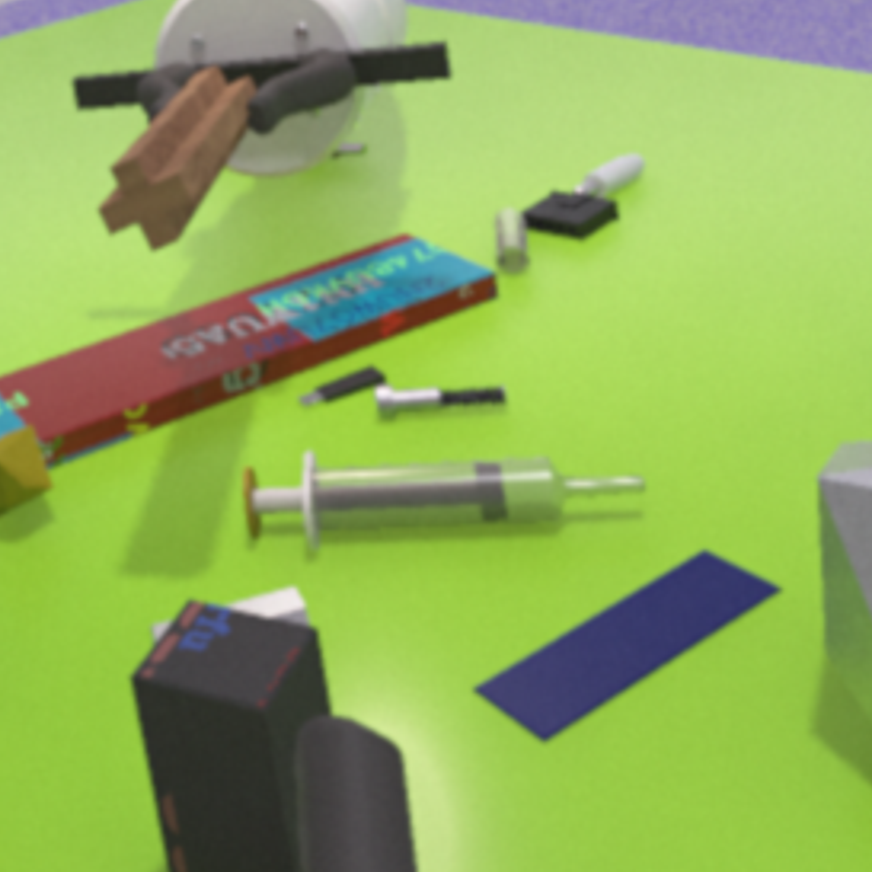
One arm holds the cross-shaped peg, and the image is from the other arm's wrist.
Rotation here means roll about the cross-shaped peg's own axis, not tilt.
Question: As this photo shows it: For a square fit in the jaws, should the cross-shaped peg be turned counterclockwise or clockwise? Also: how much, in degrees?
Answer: clockwise, 18.3 degrees
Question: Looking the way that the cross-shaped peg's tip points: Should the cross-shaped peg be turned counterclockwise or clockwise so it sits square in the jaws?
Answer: counterclockwise
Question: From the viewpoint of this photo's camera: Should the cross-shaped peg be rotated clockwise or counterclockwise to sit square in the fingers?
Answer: clockwise
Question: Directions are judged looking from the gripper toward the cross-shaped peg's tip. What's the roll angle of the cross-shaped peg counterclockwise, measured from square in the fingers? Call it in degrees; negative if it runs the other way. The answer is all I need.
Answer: -18.3
